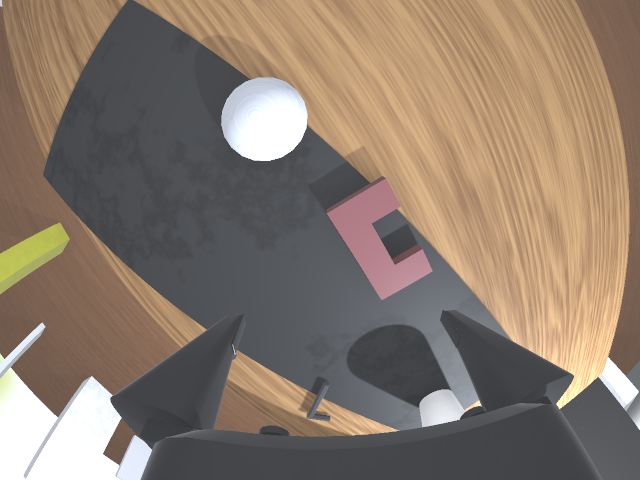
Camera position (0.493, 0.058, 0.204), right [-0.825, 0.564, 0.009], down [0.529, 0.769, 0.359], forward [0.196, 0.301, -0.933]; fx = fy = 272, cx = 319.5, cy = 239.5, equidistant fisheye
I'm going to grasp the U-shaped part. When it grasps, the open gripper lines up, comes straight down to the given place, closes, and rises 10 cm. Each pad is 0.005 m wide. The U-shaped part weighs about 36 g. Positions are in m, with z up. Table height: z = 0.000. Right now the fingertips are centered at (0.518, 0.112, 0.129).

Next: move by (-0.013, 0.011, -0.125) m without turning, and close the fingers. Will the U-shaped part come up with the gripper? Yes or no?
Yes

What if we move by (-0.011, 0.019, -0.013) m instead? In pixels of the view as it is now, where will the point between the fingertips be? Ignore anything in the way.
(389, 318)

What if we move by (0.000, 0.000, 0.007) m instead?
(348, 334)

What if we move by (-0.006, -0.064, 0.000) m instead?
(240, 153)

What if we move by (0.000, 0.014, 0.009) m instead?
(369, 359)

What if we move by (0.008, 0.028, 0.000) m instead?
(364, 371)

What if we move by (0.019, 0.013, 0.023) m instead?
(324, 409)

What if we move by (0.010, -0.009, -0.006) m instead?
(308, 308)
